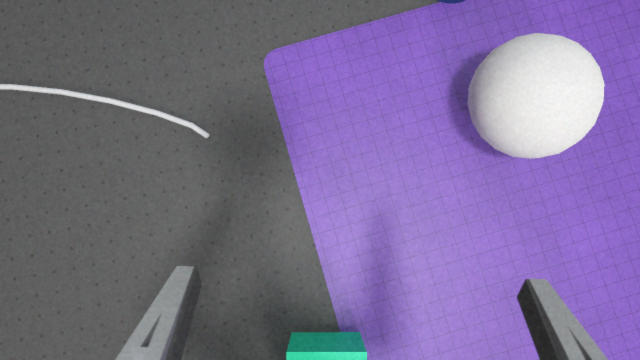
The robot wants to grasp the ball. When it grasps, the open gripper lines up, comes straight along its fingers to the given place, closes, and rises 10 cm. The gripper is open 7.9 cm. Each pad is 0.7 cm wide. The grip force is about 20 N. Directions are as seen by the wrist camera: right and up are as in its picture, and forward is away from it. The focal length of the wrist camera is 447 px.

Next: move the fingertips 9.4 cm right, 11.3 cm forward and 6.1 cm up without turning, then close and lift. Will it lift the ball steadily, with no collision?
Yes

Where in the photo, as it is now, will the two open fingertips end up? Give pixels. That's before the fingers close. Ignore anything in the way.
[448, 105] and [606, 111]

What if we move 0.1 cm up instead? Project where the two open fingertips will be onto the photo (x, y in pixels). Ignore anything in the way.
[200, 270] and [520, 282]
